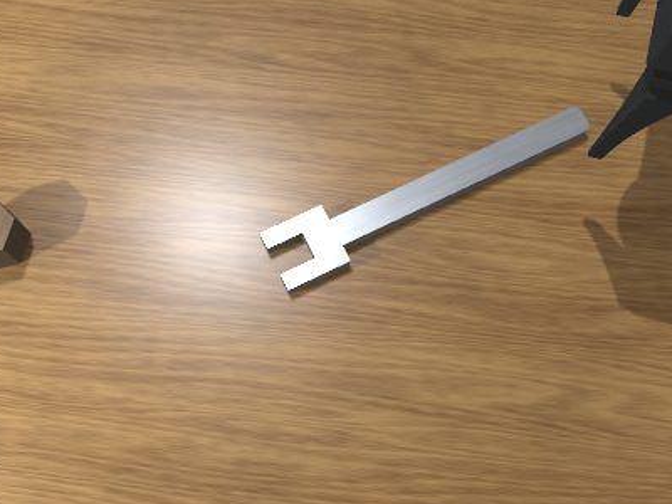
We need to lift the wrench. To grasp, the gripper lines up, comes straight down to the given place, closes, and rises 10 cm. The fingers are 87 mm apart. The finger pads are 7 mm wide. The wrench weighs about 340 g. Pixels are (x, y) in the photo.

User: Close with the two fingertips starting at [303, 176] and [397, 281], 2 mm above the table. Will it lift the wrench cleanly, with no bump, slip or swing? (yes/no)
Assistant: no
